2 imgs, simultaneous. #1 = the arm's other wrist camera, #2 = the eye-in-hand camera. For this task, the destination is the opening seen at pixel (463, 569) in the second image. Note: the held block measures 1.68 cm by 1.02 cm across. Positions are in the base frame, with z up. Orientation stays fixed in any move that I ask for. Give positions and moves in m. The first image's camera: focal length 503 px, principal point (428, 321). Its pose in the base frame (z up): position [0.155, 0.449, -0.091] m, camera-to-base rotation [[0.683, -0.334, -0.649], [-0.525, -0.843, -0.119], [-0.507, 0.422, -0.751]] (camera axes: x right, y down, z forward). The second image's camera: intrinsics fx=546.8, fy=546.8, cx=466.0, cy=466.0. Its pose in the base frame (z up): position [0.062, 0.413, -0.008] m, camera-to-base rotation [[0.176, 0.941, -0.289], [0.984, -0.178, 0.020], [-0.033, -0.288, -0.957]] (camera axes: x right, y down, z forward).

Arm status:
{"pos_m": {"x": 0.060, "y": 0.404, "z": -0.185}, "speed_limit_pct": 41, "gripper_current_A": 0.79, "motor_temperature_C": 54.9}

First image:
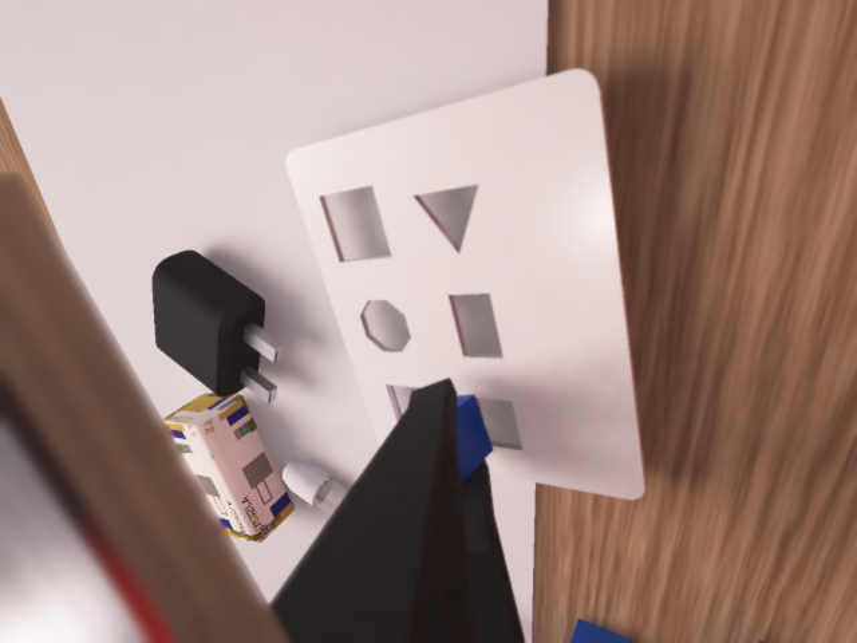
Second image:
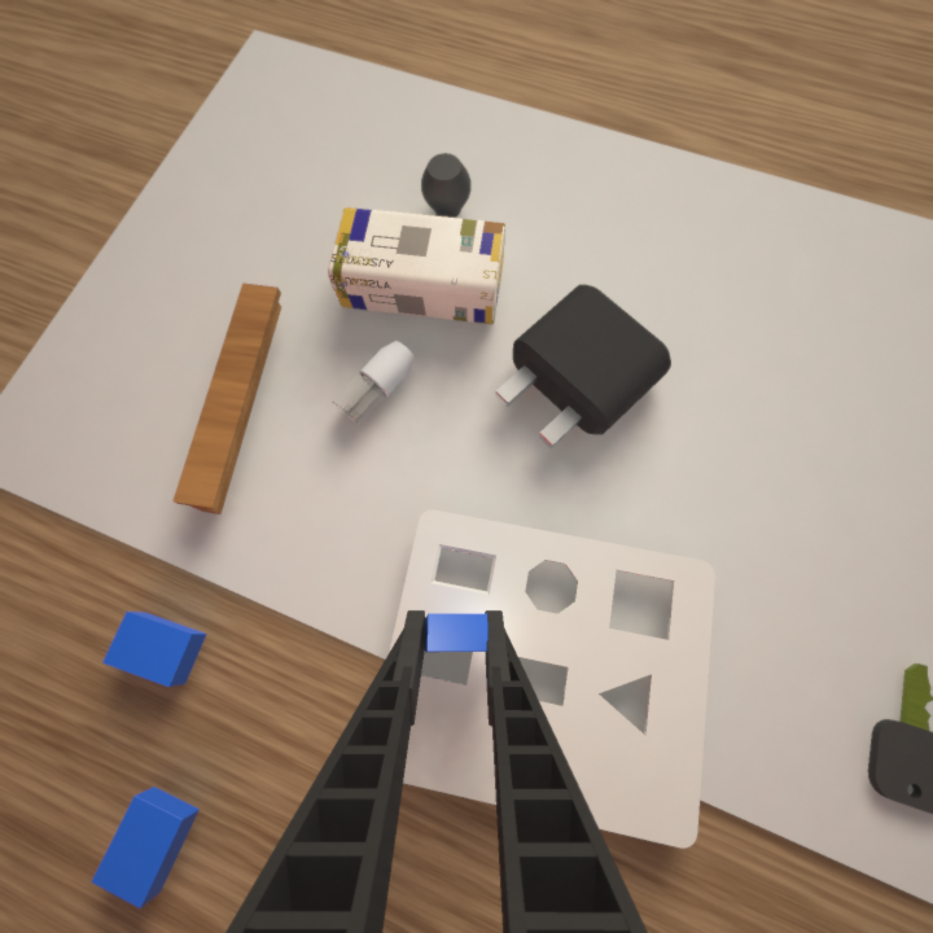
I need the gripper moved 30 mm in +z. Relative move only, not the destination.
{"x": 0.000, "y": 0.000, "z": 0.030}
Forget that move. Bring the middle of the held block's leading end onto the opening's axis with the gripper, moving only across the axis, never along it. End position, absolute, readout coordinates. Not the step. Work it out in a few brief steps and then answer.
Now at {"x": 0.060, "y": 0.404, "z": -0.185}
Move by {"x": -0.020, "y": 0.007, "z": 0.000}
x: 0.060 - 0.020 = 0.040
y: 0.404 + 0.007 = 0.411
z: -0.185 + 0.000 = -0.185
Answer: {"x": 0.040, "y": 0.411, "z": -0.185}
